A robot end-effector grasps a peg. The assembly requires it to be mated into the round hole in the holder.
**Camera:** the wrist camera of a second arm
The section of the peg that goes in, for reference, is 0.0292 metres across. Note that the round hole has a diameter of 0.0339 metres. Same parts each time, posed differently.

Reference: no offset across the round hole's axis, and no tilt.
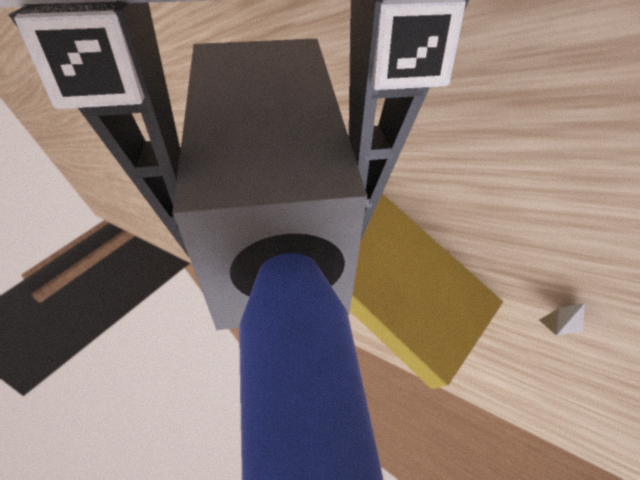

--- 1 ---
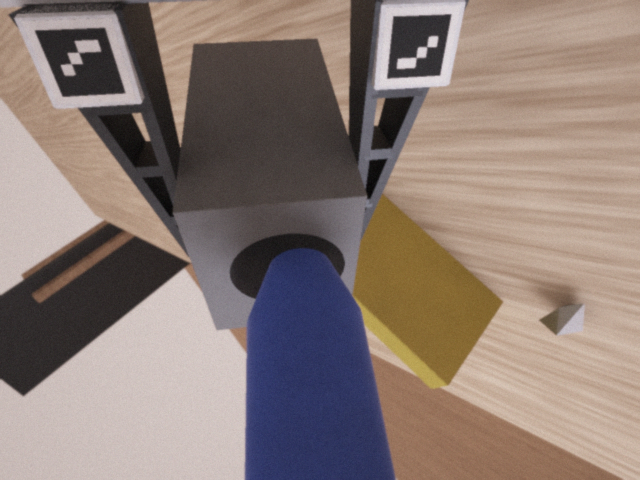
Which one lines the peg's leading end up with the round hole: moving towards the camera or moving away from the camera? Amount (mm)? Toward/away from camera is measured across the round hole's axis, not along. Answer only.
Away, 5 mm

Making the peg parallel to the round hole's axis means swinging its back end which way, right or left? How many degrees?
Right, 2°

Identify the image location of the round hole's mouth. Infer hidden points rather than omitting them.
(288, 271)

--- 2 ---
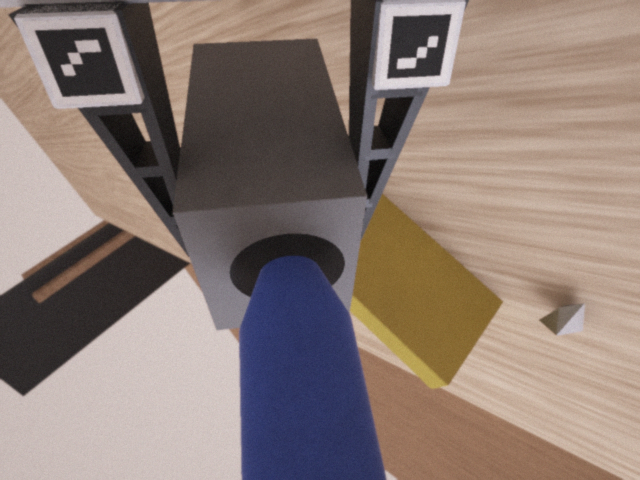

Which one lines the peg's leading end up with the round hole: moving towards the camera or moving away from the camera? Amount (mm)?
Away, 2 mm

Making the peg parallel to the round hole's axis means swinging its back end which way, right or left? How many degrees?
0°

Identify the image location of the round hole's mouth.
(288, 271)

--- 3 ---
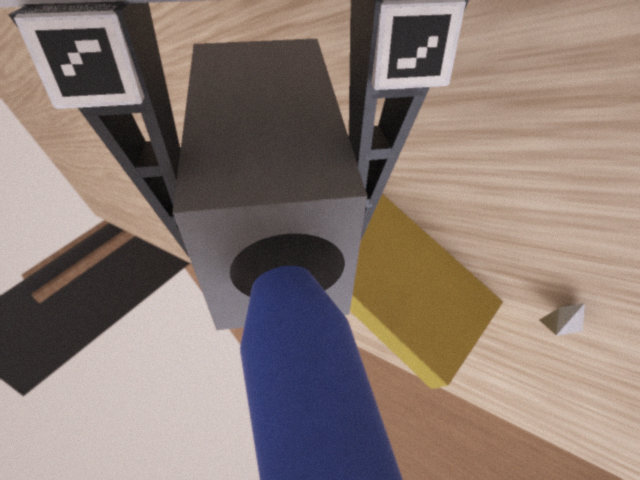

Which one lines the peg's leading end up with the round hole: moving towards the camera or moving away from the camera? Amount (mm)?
0 mm

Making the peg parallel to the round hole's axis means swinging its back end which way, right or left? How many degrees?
Left, 7°

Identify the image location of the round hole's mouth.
(288, 271)

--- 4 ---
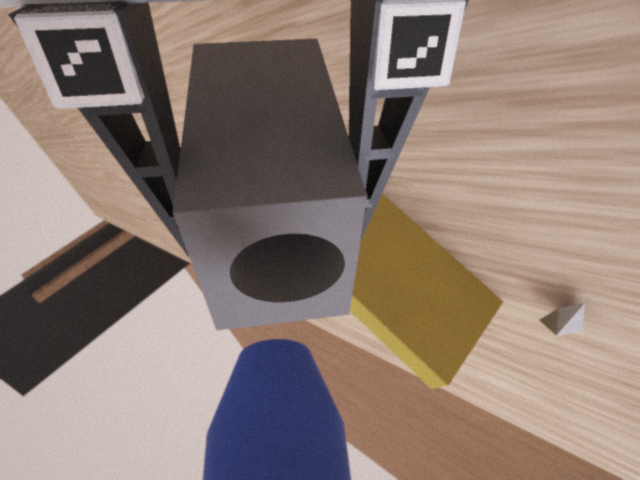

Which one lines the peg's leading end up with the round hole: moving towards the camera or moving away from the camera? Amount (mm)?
Away, 4 mm

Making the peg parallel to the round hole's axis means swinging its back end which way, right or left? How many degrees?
Right, 3°

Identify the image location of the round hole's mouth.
(288, 271)

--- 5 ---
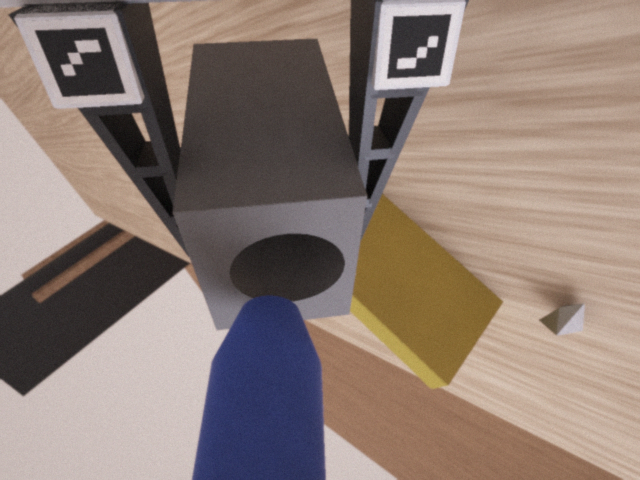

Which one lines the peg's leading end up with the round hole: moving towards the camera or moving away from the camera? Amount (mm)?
Towards, 9 mm

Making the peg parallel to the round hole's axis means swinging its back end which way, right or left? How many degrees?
Right, 6°

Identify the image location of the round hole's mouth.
(288, 271)

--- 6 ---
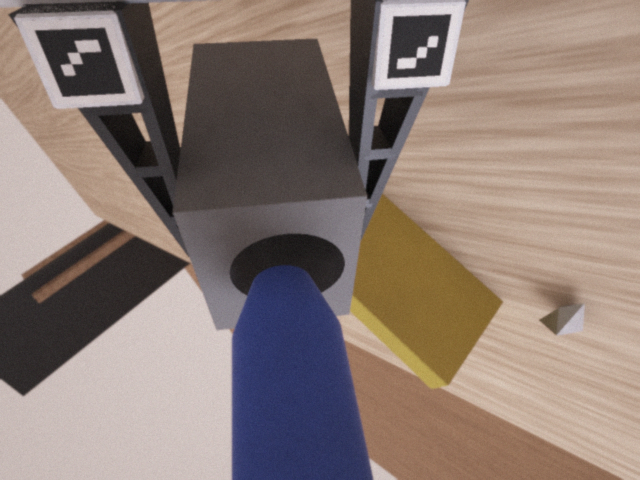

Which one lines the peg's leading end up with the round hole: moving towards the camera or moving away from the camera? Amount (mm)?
Towards, 3 mm

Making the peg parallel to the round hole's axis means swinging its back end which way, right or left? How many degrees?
0°

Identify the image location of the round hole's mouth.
(288, 271)

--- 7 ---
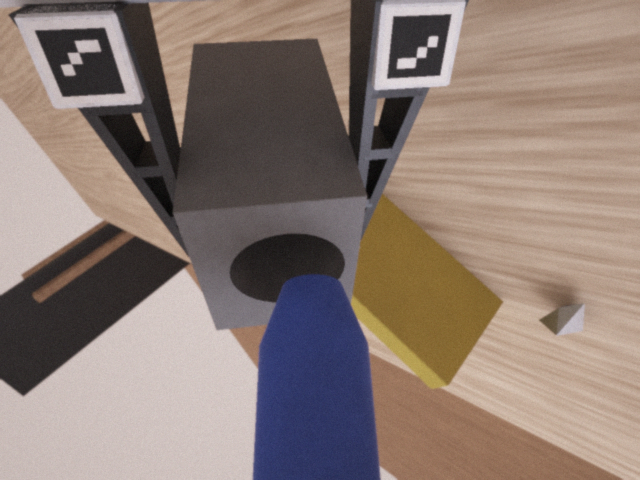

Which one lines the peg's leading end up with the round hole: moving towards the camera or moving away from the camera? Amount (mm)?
Towards, 2 mm

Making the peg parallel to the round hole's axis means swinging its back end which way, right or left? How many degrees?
Right, 7°

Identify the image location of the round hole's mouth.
(288, 271)
